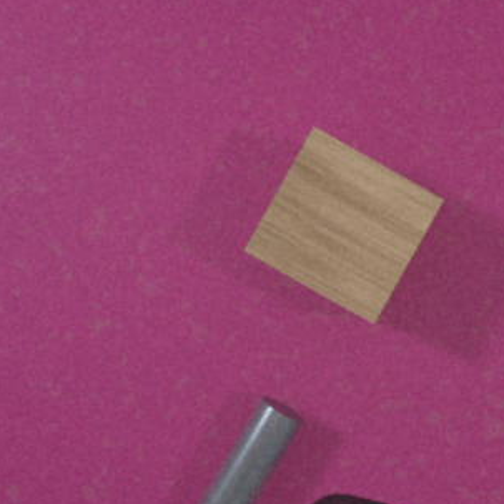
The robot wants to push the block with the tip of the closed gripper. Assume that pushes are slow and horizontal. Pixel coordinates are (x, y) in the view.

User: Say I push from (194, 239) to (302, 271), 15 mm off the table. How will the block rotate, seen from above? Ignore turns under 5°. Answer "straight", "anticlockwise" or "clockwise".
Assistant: anticlockwise
